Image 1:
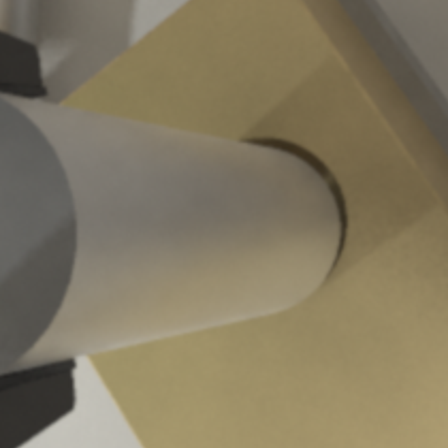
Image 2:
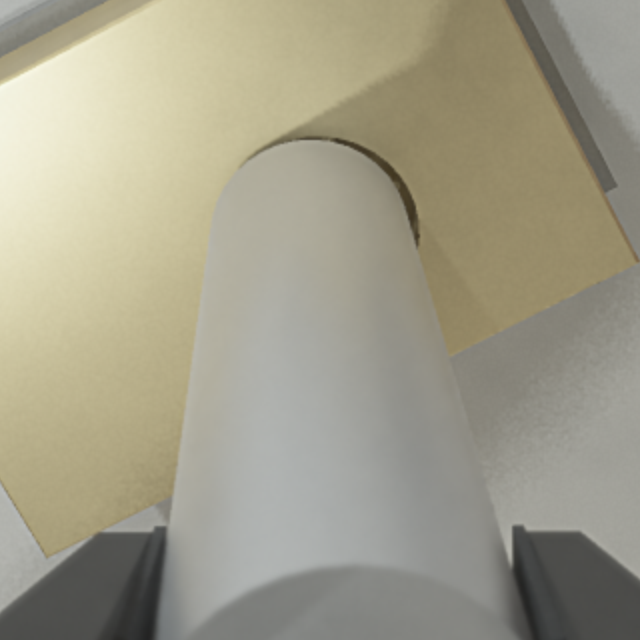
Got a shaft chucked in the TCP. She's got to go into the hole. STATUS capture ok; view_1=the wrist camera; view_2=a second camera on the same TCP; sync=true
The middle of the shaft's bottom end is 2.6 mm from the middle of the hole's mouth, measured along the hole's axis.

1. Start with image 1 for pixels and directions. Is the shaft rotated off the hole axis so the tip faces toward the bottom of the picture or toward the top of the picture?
down
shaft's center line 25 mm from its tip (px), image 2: (314, 295)
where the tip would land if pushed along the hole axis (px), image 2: (309, 230)
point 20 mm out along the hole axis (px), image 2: (317, 279)
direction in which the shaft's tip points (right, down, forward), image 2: [-0.05, -0.16, 0.99]
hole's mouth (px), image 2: (319, 233)
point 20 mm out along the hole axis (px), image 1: (228, 227)
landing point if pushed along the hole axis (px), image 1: (257, 230)
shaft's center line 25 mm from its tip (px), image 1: (212, 231)
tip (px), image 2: (309, 235)

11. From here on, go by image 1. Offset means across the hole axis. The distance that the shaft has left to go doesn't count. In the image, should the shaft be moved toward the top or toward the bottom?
Top
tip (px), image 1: (254, 231)
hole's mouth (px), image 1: (259, 222)

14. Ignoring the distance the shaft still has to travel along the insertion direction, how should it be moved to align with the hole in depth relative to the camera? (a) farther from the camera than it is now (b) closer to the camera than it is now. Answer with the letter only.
b

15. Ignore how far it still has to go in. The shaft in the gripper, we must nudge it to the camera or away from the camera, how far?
To the camera, 0.6 mm.
